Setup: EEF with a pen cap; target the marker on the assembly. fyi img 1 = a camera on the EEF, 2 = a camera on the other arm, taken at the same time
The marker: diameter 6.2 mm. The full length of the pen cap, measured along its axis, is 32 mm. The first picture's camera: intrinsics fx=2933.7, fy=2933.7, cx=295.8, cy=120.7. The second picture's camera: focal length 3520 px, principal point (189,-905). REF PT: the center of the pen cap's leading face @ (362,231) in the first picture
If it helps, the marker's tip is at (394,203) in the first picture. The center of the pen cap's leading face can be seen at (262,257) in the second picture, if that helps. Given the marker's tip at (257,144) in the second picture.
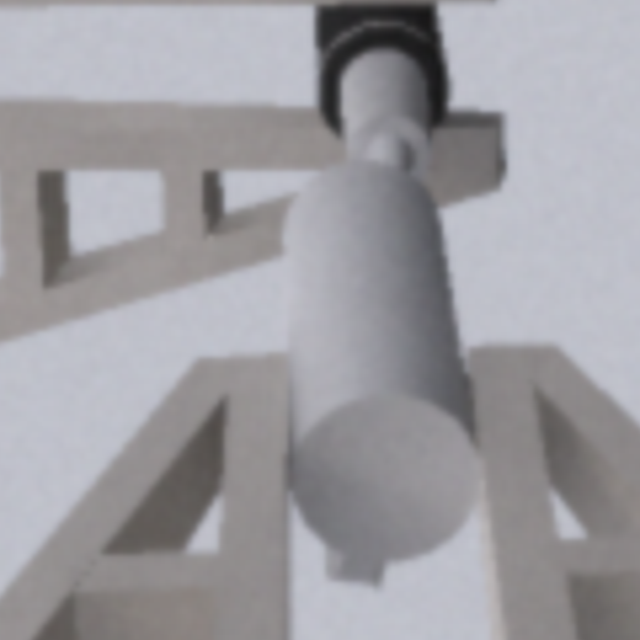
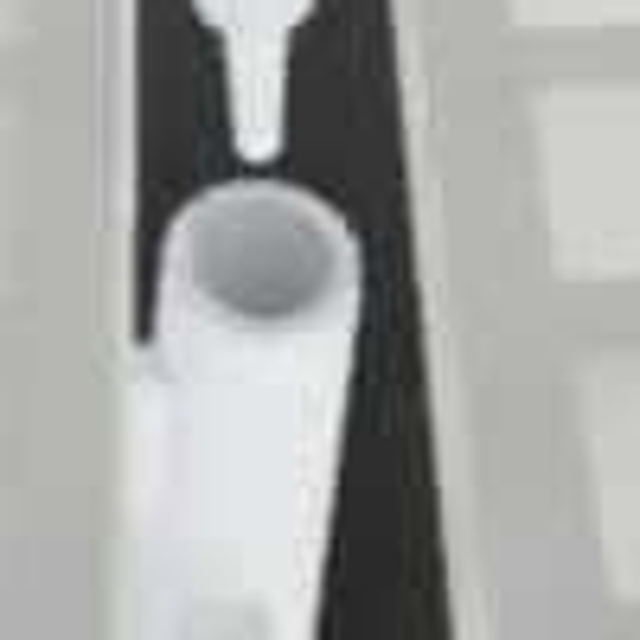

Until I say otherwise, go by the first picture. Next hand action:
Tilt the pen cap's back end 5° toward the viewer, pivoting on its leading end. Move the pen cap 2.0 mm to the right. Then slide it straight on.
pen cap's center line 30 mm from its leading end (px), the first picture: (384,463)
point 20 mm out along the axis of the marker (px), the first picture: (404,311)
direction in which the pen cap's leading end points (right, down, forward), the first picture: [-0.02, -0.36, 0.93]
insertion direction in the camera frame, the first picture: [0.00, -0.28, 0.96]
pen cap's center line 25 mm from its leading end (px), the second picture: (226,571)
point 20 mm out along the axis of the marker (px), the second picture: (263,413)
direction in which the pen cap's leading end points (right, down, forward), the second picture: [0.06, -0.84, -0.54]
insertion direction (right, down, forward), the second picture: [-0.03, -0.85, -0.53]
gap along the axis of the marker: 5.6 mm
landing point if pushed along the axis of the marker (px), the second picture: (260,178)
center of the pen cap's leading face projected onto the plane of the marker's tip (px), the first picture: (361,203)
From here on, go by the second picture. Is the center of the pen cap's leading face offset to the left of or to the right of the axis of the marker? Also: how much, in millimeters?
right, 0.1 mm
